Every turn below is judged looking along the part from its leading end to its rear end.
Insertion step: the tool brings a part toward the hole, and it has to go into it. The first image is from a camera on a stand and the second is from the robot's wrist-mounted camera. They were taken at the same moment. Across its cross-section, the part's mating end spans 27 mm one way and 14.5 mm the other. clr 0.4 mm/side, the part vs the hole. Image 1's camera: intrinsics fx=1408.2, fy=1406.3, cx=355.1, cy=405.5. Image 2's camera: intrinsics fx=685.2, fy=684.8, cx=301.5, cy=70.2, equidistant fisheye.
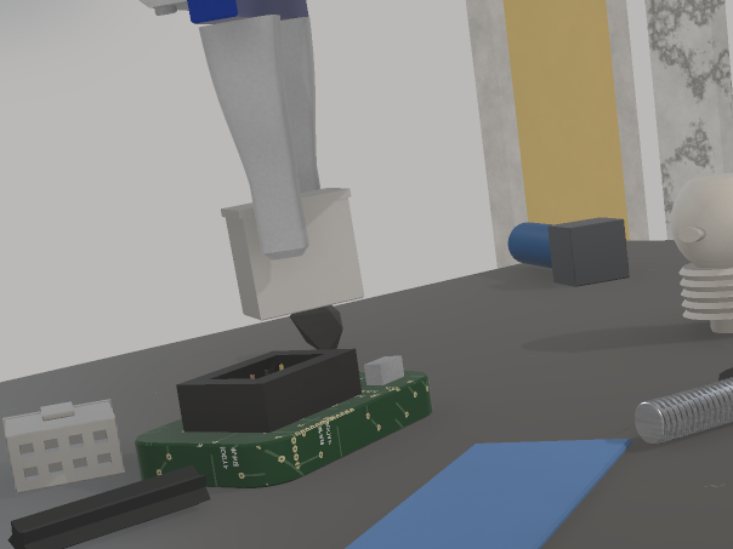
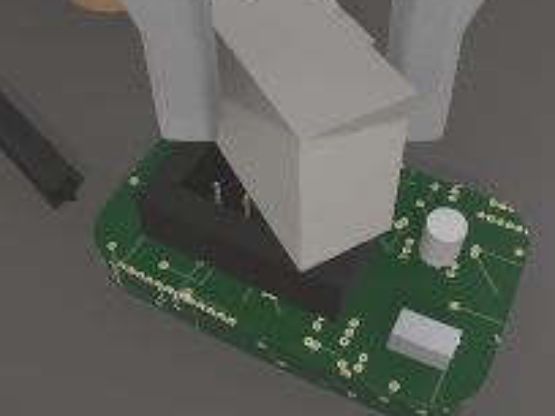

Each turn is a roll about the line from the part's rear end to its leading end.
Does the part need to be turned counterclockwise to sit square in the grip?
yes
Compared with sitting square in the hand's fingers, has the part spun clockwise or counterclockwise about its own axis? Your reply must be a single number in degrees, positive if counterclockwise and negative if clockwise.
-29
